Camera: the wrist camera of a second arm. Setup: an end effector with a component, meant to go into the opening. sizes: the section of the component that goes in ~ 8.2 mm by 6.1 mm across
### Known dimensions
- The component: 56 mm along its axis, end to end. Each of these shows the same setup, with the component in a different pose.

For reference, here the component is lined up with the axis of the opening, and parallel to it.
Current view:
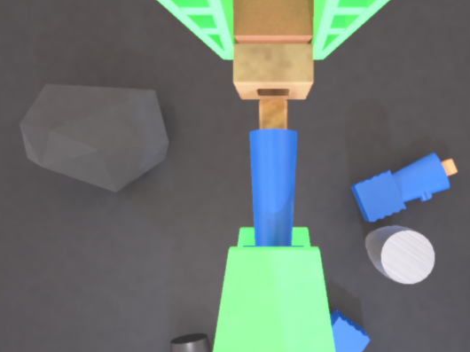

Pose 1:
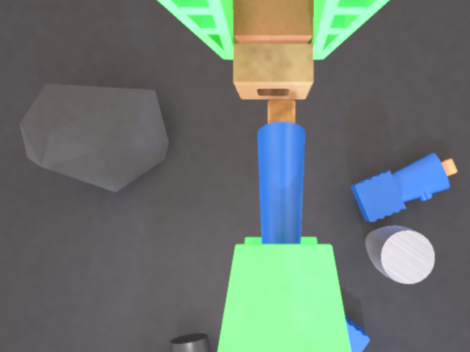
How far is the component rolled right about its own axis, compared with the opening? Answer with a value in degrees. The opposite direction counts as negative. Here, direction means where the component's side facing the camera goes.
0
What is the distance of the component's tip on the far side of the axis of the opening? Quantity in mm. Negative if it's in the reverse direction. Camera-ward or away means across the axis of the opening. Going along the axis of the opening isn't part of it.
1.4
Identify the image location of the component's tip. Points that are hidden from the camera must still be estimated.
(281, 105)
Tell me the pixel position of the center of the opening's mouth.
(273, 92)
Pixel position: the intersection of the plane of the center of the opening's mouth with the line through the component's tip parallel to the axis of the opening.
(281, 93)
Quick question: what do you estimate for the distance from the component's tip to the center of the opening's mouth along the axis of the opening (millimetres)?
2.6
